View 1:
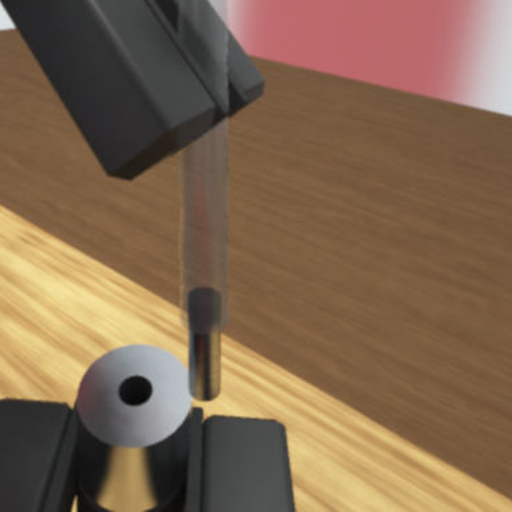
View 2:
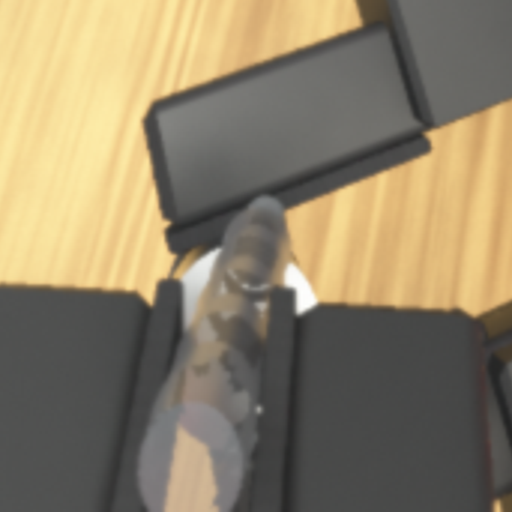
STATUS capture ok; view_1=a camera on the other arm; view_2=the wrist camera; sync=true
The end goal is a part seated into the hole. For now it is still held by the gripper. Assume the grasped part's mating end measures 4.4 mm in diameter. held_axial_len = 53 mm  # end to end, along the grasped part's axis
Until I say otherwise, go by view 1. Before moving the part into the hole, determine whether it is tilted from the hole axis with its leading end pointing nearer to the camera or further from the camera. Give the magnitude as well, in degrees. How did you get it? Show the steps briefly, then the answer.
If it were straight, the part would be seen about 43° from end-on
It's seen about 52° from end-on
Its rear end leans 52 - 43 = 9° further from the camera, so its leading end points nearer to the camera
Final answer: 9° nearer
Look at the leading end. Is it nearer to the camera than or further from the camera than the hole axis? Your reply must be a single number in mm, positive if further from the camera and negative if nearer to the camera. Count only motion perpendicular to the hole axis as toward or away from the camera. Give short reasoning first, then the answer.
Leading end at [204, 389], hole at [135, 390]
Gap along the axis ≈ 6.4 mm
Pushed straight in, it lands at [202, 429]
Its miss has a component of 37.6 px nearer to the camera
Scale that way ≈ 6.7 px/mm
Offset = 37.6 / 6.7 = 5.6 mm
Final answer: -5.6
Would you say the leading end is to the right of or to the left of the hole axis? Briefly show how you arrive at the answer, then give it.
Leading end at [204, 389], hole at [135, 390]
Gap along the axis ≈ 6.4 mm
Pushed straight in, it lands at [202, 429]
Its miss has a component of 68.4 px to the right
Scale that way ≈ 7.18 px/mm
Offset = 68.4 / 7.18 = 9.5 mm
Final answer: right
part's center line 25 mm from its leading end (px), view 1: [203, 202]
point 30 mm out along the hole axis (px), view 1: [141, 200]
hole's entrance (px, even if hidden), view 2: [240, 344]
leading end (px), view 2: [265, 221]
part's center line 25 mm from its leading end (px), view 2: [240, 303]
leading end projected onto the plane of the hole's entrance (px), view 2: [262, 213]
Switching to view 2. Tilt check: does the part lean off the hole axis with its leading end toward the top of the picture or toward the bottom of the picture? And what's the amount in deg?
6° up
